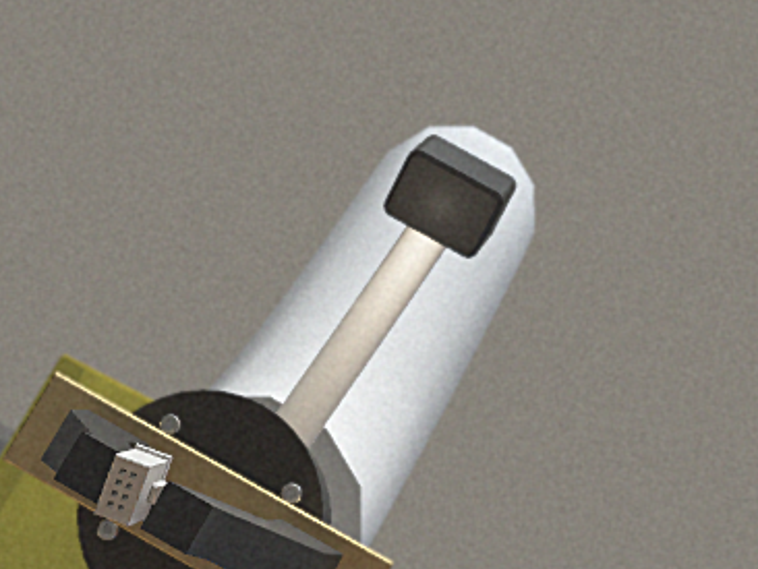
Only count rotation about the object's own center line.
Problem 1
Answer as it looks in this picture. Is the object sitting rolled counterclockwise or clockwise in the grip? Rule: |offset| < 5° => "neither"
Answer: Counterclockwise
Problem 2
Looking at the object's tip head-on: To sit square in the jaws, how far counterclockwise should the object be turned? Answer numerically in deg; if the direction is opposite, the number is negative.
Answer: -9
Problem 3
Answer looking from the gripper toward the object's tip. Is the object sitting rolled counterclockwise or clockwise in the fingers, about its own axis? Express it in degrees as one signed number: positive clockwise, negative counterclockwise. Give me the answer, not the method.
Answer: 9
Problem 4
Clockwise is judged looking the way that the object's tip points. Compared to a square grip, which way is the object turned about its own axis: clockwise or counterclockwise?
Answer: Clockwise
